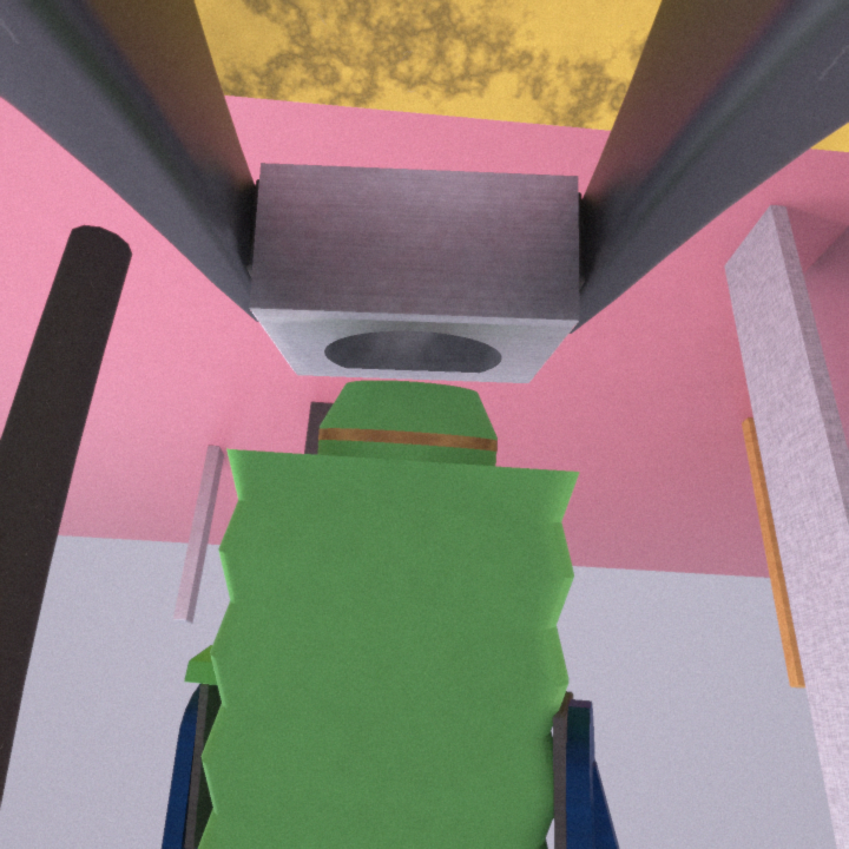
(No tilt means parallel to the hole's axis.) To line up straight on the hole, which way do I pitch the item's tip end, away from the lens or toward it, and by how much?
Away from the lens, 6°
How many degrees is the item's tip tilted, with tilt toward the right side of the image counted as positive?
2°
